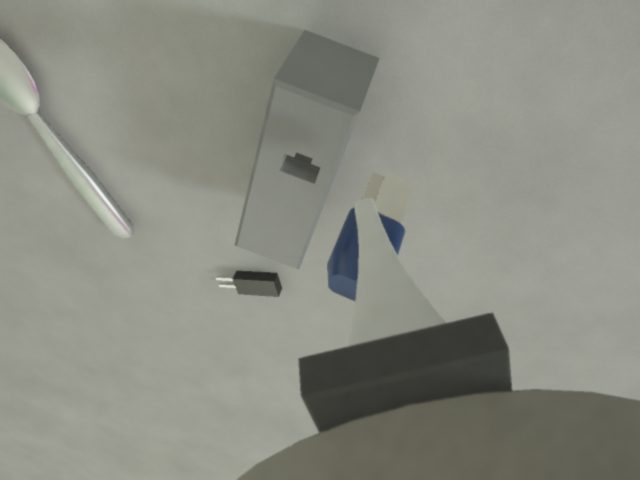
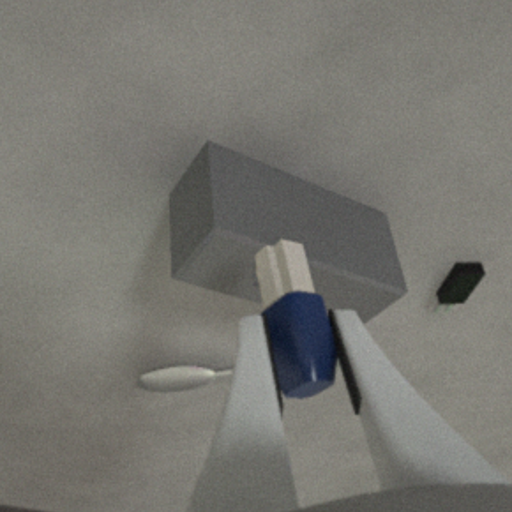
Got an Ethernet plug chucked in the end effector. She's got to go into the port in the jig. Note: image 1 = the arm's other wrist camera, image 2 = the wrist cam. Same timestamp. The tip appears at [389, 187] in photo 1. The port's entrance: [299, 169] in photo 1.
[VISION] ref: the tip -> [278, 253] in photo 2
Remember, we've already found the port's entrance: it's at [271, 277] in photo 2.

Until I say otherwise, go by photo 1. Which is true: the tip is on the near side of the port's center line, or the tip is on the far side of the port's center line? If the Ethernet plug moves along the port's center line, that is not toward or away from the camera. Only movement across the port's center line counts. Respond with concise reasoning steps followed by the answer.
Photo 1: tip at [389, 187], port at [299, 169]
Photo 2: tip at [278, 253], port at [271, 277]
Let g be the gap along the axis, d the offset away from photo 1's camera, and s the offset to the right in photo 1
s ≈ 26.9 mm
In photo 1 it looks -5.8 mm out along the axis: 0.64 g + 0.77 d - 0.09 s = -5.8
In photo 2 it looks 2.4 mm across the axis (right is positive): 0.79 d + 0.61 s = 2.4
Solving: g = 16.1 mm, d = -17.7 mm
Answer: near side
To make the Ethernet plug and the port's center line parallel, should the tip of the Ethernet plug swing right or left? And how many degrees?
left, 3 deg
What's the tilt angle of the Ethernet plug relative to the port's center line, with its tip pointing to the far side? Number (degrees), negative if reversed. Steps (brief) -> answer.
If it were straight, the Ethernet plug would be seen about 38° from end-on
It's seen about 45° from end-on
Its tail end leans 45 - 38 = 7° to the far side, so its tip points to the near side
Answer: -7
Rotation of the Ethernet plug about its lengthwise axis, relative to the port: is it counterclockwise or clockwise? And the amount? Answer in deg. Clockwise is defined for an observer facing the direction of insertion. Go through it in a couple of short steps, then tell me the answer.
Across its tip, its midline runs from [369, 179] to [408, 195]
Matched to the port, that would run from [369, 179] to [408, 195]
So it's rolled about 0°
Answer: 0 deg
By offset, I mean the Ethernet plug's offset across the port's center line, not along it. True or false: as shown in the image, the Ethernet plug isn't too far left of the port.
True
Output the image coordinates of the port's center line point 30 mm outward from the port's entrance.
[271, 230]
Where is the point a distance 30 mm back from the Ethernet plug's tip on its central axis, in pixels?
[358, 269]
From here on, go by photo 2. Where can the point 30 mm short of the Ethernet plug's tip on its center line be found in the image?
[303, 364]
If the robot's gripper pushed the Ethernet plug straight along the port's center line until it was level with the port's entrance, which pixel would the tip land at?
[270, 205]
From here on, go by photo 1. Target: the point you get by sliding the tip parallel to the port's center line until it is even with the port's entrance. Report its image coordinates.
[397, 154]
